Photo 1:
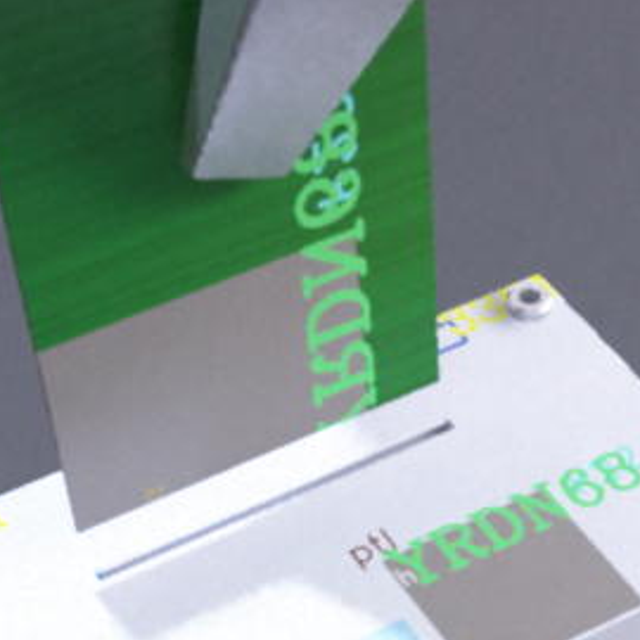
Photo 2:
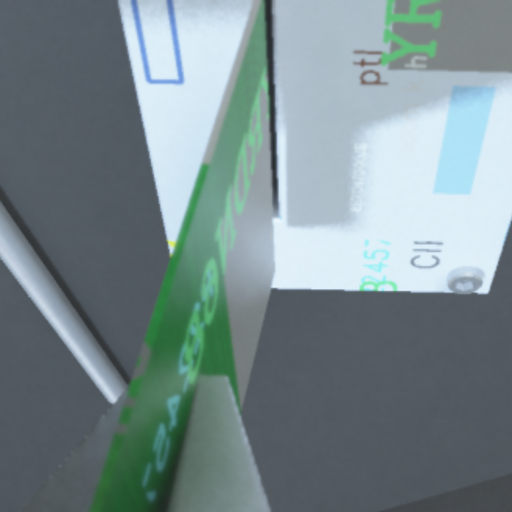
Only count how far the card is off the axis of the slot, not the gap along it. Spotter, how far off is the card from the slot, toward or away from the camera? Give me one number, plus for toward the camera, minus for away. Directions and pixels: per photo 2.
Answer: -2 mm
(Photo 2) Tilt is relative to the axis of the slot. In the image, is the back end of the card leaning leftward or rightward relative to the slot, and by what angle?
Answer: Leftward, 9°
